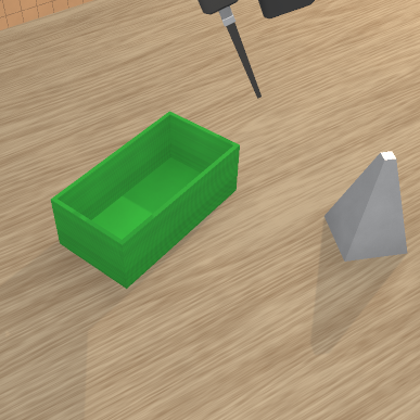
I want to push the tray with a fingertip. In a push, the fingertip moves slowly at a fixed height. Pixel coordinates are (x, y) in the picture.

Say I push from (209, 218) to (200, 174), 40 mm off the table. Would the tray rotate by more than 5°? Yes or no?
Yes
